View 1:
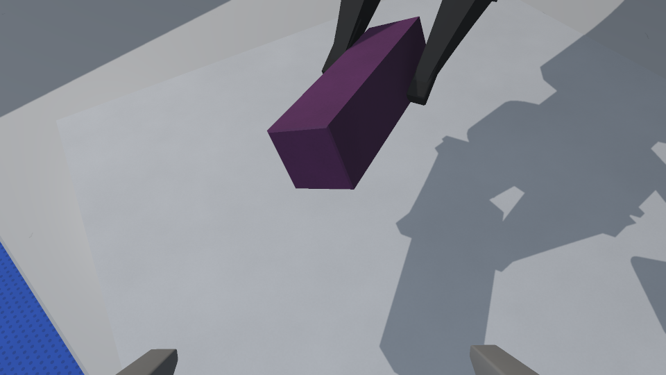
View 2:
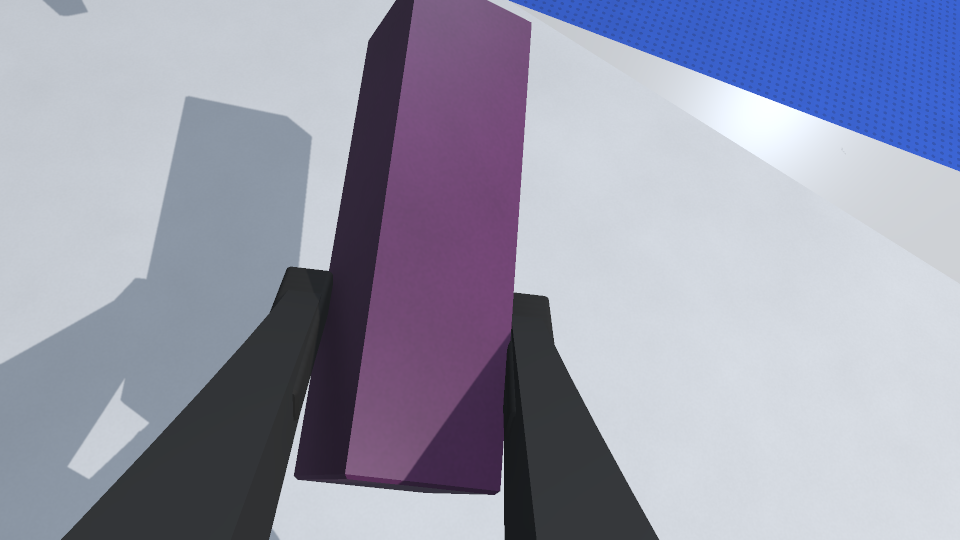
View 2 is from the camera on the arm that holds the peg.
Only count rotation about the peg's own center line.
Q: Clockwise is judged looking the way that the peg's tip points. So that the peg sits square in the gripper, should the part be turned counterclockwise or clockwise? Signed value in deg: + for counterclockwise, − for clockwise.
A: 23.6

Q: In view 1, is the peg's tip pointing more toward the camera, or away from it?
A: Toward

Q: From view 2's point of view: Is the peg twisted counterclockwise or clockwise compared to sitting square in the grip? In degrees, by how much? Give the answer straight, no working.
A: 23.6° clockwise

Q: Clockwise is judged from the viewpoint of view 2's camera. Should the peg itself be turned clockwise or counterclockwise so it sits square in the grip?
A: Counterclockwise
